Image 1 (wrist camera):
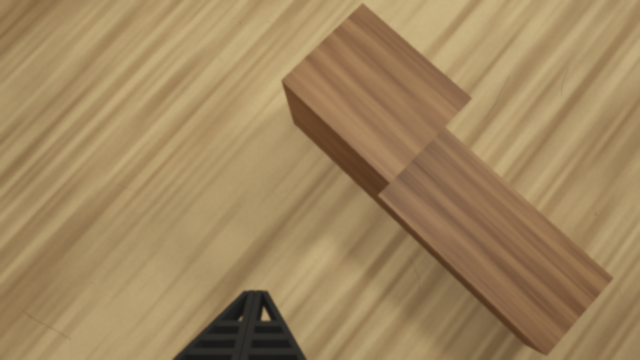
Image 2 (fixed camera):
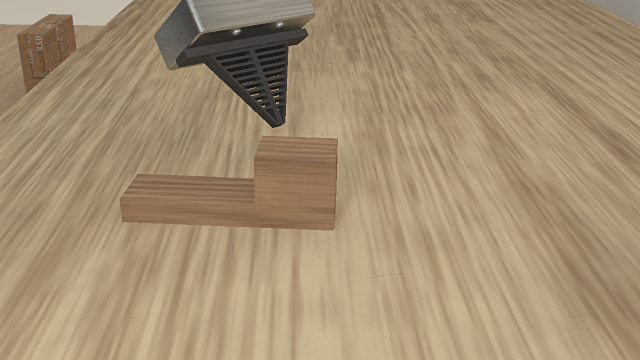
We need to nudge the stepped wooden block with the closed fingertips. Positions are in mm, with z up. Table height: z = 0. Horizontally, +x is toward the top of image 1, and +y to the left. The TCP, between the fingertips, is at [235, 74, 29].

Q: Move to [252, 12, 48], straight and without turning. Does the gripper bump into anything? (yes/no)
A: no
